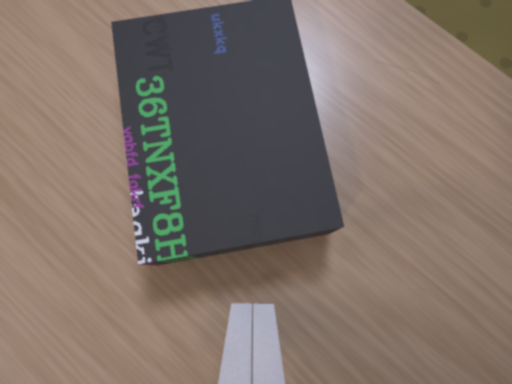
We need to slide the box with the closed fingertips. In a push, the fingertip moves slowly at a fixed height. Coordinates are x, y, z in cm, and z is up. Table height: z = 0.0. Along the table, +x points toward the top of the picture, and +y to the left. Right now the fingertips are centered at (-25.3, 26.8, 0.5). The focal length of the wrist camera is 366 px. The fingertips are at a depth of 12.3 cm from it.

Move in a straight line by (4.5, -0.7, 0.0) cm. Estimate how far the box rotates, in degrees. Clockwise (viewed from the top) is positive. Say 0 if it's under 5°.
-11

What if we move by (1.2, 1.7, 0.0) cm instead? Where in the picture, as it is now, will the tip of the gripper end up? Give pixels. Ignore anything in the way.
(204, 281)

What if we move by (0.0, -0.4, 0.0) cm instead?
(265, 319)

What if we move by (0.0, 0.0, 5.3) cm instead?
(252, 355)
